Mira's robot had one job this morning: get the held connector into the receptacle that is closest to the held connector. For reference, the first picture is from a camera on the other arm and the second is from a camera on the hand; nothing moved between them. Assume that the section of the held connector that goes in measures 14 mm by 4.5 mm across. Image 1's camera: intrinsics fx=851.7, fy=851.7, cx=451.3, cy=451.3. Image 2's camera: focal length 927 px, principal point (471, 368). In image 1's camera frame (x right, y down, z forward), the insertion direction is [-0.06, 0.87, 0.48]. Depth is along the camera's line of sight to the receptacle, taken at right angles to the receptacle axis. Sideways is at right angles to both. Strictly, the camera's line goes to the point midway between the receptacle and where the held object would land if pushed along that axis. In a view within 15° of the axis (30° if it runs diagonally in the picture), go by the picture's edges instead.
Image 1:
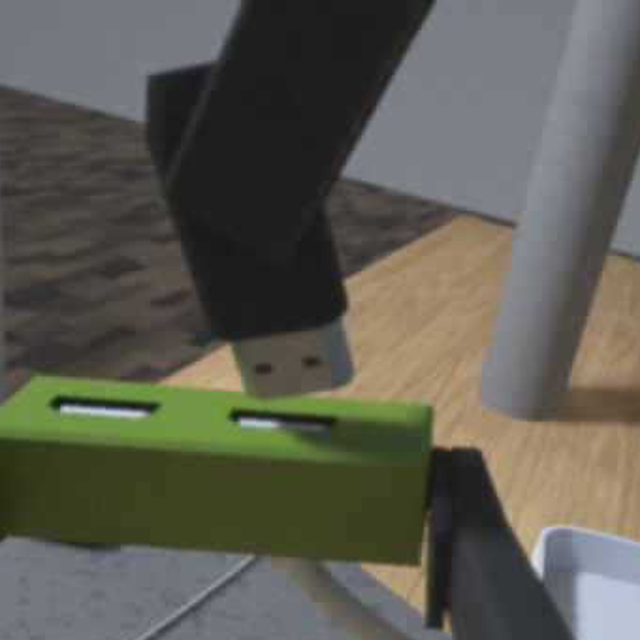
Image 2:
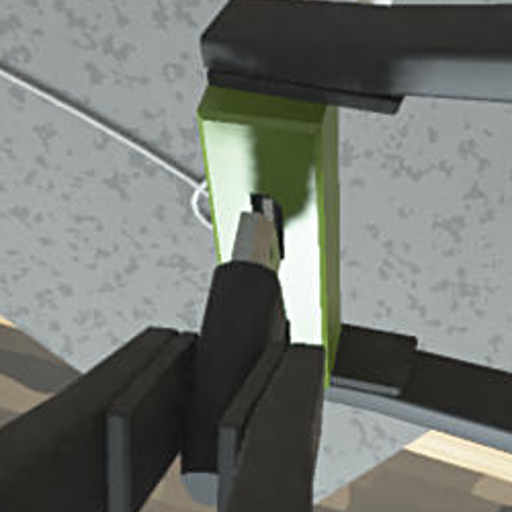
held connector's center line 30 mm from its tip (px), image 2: (225, 429)
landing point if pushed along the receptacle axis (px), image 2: (269, 219)
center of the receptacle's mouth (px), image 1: (281, 420)
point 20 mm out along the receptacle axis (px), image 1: (276, 271)
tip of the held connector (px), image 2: (262, 240)
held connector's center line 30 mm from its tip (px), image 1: (229, 146)
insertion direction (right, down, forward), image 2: [0.05, -0.75, 0.66]

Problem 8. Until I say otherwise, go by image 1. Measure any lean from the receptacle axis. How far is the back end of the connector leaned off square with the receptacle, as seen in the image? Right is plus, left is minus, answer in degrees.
-13°

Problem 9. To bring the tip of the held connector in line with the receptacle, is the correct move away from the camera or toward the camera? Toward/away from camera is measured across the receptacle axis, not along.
away

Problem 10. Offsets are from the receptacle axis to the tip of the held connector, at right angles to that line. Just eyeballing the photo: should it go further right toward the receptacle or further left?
It should go further left.

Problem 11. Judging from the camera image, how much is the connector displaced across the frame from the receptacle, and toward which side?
2.5 mm toward the right
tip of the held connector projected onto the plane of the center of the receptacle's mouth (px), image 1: (301, 422)
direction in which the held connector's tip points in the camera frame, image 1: [0.17, 0.86, 0.48]
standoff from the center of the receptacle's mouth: 4.9 mm
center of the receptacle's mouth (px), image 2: (268, 232)
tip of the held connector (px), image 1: (300, 388)
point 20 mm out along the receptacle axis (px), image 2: (239, 327)
